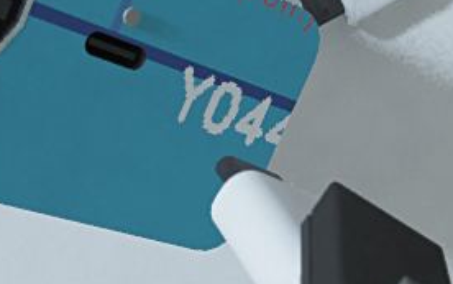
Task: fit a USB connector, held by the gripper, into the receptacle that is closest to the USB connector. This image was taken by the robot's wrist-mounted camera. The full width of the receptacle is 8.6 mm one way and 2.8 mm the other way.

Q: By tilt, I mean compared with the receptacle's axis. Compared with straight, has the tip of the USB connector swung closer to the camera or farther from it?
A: farther
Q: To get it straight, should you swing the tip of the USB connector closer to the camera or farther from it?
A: closer
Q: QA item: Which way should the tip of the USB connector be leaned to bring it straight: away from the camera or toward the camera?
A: The tip should be leaned 8° toward the camera.
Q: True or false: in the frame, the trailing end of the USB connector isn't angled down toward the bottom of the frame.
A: False
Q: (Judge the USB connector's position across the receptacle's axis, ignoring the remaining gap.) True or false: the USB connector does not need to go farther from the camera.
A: True
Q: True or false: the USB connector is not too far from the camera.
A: False
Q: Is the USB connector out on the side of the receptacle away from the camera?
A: Yes
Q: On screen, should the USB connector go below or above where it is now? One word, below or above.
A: above
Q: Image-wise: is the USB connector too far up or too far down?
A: Too far down
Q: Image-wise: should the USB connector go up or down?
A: Up
